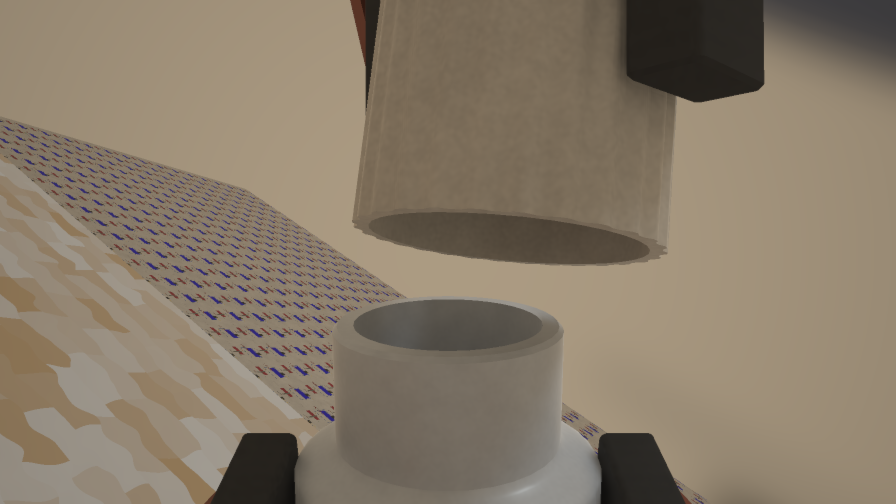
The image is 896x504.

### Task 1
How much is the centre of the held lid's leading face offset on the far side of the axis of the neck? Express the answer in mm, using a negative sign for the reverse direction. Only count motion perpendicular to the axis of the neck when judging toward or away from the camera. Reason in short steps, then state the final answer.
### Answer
Leading end at (505, 242), neck at (448, 321)
Gap along the axis ≈ 12.5 mm
Pushed straight on, it lands at (504, 342)
Its miss has a component of 20.3 px nearer to the camera
Scale that way ≈ 2.16 px/mm
Offset = 20.3 / 2.16 = 9.4 mm
Answer: -9.4

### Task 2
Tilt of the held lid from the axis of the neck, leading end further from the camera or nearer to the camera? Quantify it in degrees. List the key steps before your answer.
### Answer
If it were straight, the held lid would be seen about 82° from end-on
It's seen about 99° from end-on
Its tail end leans 99 - 82 = 17° further from the camera, so its leading end points nearer to the camera
Answer: Nearer, 17°

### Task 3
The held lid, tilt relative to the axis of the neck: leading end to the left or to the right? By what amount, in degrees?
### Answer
Left, 5°

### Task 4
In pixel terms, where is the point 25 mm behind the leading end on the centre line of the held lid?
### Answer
(524, 47)

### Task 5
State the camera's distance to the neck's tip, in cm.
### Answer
8.7 cm

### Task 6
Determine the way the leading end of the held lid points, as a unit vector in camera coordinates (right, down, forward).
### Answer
[-0.11, 0.99, -0.13]

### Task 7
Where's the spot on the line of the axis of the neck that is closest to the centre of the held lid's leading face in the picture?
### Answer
(448, 232)

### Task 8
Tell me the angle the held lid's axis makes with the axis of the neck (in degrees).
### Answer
18°
